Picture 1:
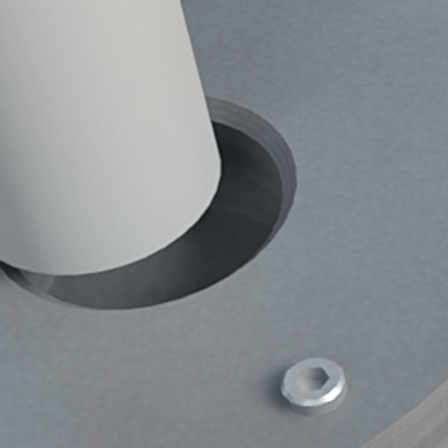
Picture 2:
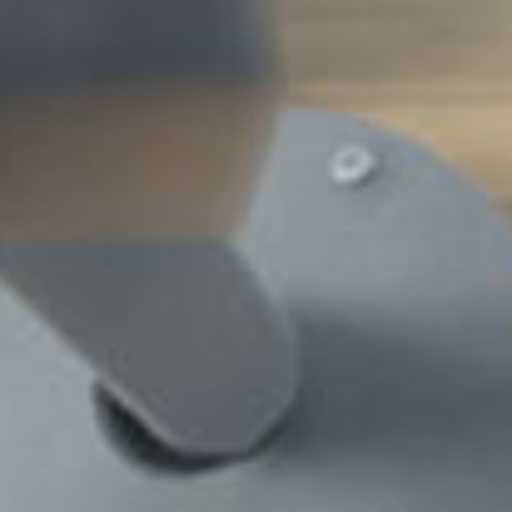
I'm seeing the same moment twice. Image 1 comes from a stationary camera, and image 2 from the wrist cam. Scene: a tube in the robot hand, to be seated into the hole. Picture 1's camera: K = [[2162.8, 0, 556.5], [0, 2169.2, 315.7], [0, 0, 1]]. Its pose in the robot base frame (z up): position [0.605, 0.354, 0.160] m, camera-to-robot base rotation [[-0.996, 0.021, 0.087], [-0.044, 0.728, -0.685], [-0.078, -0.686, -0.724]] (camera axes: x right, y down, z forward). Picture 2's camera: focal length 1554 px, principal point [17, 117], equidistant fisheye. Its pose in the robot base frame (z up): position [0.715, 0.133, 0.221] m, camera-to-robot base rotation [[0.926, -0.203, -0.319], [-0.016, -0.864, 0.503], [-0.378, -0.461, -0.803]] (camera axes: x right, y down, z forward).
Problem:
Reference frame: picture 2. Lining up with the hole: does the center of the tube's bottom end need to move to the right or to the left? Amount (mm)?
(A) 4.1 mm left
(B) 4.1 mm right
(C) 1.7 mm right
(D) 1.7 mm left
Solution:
A
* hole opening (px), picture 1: [141, 196]
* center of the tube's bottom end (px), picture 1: [93, 183]
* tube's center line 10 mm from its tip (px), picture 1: [68, 102]
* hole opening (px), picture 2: [192, 381]
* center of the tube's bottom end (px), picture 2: [216, 371]
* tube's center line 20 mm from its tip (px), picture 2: [174, 322]
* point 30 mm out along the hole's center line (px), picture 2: [123, 306]
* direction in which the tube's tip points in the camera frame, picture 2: [0.38, 0.46, 0.80]
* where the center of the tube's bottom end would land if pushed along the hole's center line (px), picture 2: [220, 375]
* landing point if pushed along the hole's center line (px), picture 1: [98, 199]

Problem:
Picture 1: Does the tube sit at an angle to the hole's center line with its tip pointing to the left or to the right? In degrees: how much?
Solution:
0 deg
